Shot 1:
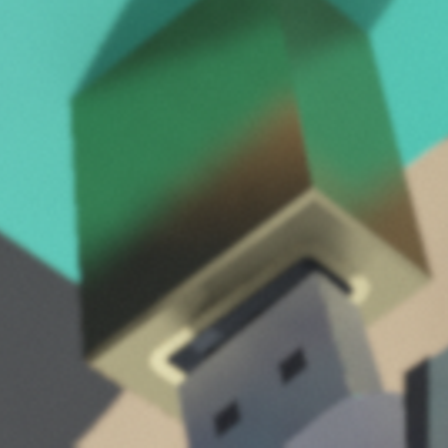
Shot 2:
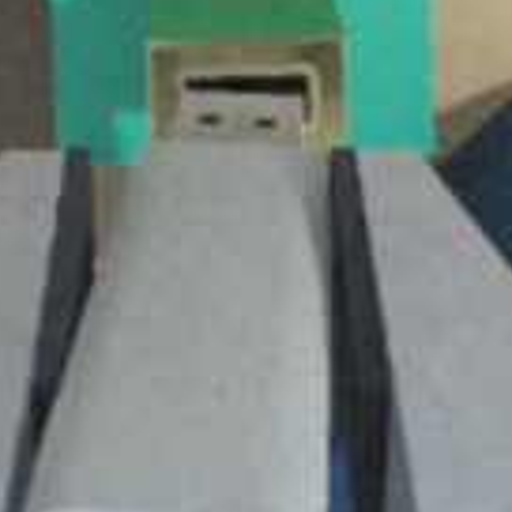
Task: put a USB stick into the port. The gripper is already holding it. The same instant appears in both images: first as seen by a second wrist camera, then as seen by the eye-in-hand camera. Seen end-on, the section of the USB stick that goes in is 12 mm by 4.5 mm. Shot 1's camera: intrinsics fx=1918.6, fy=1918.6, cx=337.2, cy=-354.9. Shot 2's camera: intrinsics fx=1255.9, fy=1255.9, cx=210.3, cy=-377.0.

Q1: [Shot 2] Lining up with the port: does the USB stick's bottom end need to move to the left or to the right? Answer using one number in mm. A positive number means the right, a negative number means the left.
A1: 0.6
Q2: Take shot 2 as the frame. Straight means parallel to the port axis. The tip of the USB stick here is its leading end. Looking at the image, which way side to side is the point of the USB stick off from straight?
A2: Right
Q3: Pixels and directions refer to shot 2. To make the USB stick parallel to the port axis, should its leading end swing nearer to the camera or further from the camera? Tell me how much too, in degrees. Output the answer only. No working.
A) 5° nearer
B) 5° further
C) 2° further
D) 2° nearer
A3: C
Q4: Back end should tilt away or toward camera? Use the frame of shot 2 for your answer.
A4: toward
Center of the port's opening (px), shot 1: (259, 324)
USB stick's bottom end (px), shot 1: (266, 344)
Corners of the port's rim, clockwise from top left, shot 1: (161, 359), (307, 251), (358, 289), (213, 394)
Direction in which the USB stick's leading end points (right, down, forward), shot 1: [-0.21, -0.38, 0.90]
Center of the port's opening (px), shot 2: (247, 100)
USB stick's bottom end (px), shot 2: (242, 114)
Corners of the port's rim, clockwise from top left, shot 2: (183, 76), (310, 73), (311, 123), (185, 126)
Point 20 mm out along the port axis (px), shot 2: (254, 205)
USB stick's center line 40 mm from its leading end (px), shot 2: (192, 409)
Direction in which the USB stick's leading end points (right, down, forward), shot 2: [0.11, -0.11, 0.99]
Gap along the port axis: 2.2 mm
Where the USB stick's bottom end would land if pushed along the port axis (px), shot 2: (242, 104)
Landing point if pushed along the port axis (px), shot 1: (262, 316)
